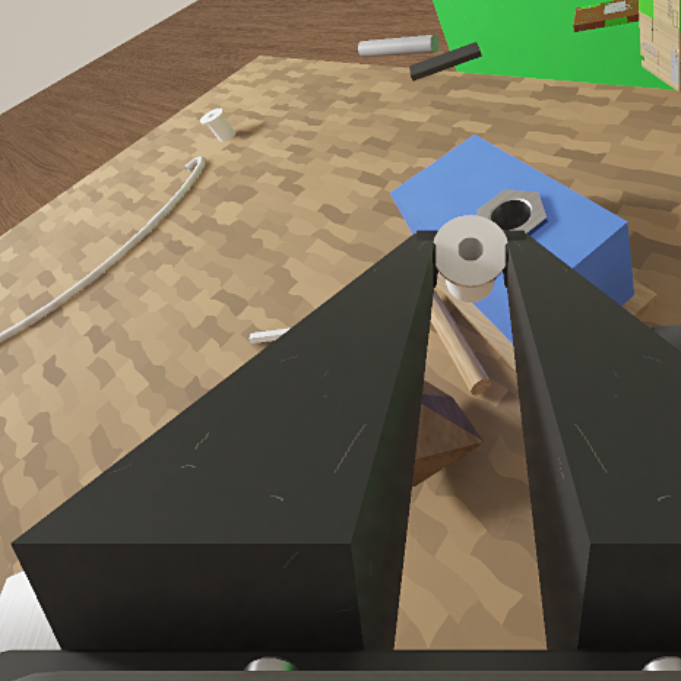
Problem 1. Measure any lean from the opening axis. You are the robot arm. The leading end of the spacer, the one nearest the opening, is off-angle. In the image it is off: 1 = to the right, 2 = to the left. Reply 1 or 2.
2

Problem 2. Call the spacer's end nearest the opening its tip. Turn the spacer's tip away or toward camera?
toward

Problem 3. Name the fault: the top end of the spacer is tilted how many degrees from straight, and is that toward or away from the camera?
21 degrees toward the camera

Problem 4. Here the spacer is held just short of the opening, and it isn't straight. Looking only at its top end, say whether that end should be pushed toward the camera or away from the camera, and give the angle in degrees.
Away from the camera, 21°

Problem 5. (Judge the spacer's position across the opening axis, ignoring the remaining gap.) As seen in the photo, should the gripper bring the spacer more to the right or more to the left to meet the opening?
It should bring it more to the right.

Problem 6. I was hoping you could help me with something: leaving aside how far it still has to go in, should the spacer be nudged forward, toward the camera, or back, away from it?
back

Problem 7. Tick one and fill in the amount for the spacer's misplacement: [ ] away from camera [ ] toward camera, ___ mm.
Toward camera, 36.5 mm

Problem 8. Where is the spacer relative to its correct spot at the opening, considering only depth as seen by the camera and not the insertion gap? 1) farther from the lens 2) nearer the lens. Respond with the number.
2
